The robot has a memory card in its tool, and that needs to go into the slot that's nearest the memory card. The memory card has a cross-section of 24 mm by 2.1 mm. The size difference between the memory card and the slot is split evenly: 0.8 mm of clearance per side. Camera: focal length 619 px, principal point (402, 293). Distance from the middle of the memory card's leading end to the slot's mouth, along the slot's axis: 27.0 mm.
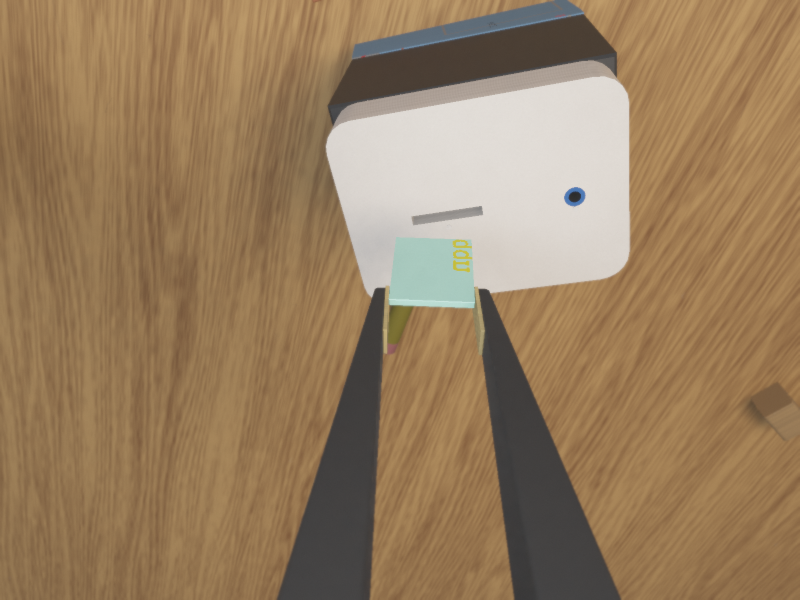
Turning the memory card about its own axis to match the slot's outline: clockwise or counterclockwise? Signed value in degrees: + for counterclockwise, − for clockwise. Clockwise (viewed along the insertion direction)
12
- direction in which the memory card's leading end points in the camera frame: [0.06, -0.62, 0.79]
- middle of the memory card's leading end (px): (433, 240)
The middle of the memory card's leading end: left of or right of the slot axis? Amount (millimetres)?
left, 4.2 mm
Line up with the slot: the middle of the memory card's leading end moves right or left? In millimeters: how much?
right, 4.2 mm
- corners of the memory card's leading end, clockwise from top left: (396, 236), (471, 239), (471, 244), (396, 242)
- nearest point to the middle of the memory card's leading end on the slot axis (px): (446, 254)
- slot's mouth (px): (447, 215)
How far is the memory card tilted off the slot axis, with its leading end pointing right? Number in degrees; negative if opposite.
-1
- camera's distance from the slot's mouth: 22.5 cm
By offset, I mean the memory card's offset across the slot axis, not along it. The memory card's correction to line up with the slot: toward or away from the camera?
Away
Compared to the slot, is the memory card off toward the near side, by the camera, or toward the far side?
Toward the near side, 4.9 mm.
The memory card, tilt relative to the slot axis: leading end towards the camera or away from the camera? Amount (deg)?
towards, 4°
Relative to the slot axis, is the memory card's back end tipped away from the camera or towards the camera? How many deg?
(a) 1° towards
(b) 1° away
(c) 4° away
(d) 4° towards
c
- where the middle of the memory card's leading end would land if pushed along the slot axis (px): (435, 202)
